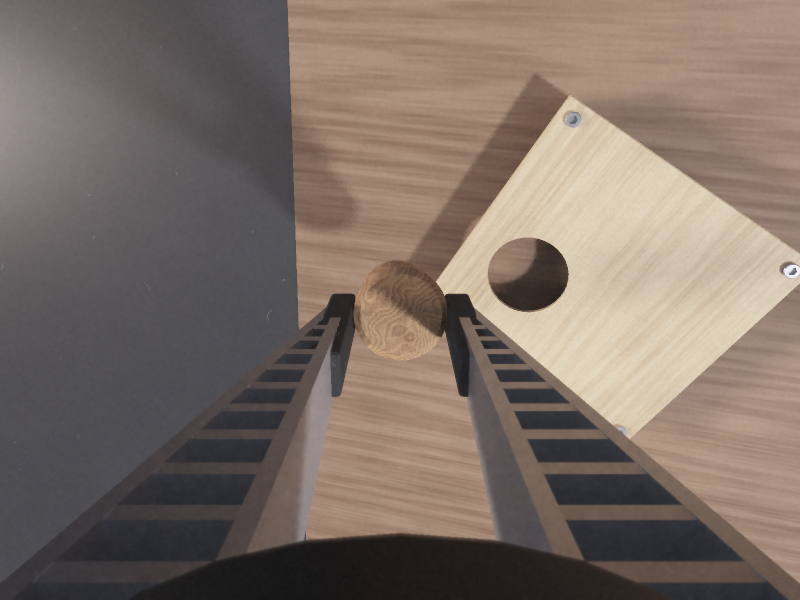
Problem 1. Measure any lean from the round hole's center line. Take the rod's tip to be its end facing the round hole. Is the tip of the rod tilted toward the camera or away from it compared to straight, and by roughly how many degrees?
Away from the camera, 22°

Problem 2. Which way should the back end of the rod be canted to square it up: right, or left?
It should be canted left.

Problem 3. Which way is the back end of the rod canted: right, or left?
It's canted right.

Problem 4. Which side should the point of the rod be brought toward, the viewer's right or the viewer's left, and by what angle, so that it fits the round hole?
The viewer's right, 9°

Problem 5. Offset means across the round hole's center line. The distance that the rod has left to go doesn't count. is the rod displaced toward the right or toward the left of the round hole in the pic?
toward the left
